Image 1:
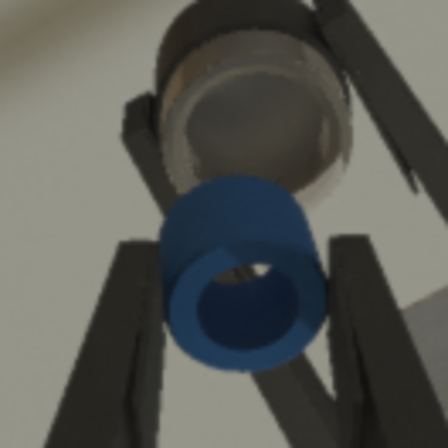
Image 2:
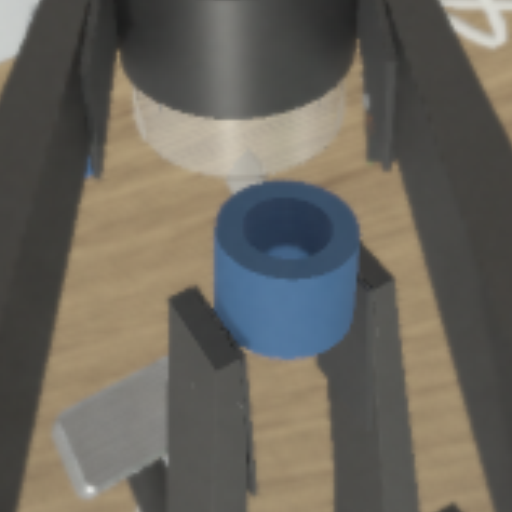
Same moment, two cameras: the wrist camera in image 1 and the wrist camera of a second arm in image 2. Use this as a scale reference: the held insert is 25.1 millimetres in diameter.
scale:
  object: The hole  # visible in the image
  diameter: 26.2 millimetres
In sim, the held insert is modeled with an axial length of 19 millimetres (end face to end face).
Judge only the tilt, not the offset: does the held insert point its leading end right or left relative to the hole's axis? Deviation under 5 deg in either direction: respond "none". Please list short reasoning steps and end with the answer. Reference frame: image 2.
Leading end at [287, 227]
10 mm back along its center line: [285, 270]
If it were straight, that would be at [287, 268]
The difference has a component of 2.6 px left
At about 5.66 px/mm, that's 2.6 / 5.66 = 0.5 mm
Its tail end leans asin(0.5 / 10) = 3° that way, so its leading end points right
Final answer: none

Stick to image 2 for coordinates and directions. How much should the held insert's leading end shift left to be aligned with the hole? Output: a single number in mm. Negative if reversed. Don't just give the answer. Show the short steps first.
Leading end at [287, 227], hole at [239, 107]
Gap along the axis ≈ 24.2 mm
Pushed straight in, it lands at [286, 116]
Its miss has a component of 46.9 px right
Scale that way ≈ 6.16 px/mm
Offset = 46.9 / 6.16 = 7.6 mm
Final answer: 7.6

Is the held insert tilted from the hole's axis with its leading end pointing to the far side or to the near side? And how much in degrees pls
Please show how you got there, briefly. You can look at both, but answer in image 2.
Leading end at [287, 227]
10 mm back along its center line: [285, 270]
If it were straight, that would be at [287, 268]
The difference has a component of 2.1 px to the near side
At about 4.26 px/mm, that's 2.1 / 4.26 = 0.5 mm
Its tail end leans asin(0.5 / 10) = 3° that way, so its leading end points to the far side
Final answer: 3 deg to the far side

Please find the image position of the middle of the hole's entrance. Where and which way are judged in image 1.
[257, 145]

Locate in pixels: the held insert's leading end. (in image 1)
[234, 243]

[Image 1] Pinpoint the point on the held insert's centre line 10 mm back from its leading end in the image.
[241, 276]

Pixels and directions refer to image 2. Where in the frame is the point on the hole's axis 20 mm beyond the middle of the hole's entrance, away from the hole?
[242, 199]

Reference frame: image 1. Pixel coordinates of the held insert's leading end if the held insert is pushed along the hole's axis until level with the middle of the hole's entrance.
[228, 175]

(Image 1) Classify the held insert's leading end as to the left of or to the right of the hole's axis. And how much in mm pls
5.9 mm left

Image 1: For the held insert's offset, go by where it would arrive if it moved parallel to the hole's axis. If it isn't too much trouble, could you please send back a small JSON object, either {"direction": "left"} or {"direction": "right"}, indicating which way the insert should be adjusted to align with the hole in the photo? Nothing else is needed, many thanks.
{"direction": "right"}

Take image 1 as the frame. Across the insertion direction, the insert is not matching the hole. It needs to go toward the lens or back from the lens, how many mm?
Toward the lens, 5.4 mm.

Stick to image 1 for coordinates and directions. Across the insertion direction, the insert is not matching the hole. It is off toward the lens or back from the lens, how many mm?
Back from the lens, 5.4 mm.
